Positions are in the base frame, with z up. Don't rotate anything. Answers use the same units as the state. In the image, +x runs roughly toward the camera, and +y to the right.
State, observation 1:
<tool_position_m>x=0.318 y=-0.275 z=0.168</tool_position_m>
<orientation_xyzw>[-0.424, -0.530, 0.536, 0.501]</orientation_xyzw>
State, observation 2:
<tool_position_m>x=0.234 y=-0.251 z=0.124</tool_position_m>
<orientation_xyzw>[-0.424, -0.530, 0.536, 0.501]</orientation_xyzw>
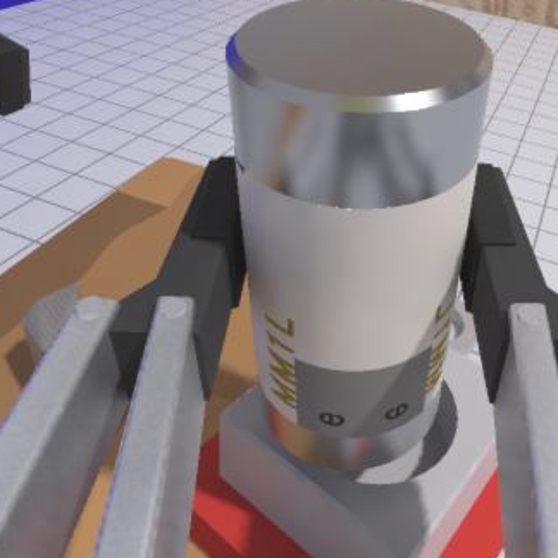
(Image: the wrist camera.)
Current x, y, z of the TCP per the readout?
x=0.234 y=-0.251 z=0.124
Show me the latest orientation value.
[-0.424, -0.530, 0.536, 0.501]
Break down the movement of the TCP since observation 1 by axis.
x=-0.084 y=0.024 z=-0.044
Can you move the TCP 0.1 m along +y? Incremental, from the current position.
x=0.000 y=0.100 z=0.000
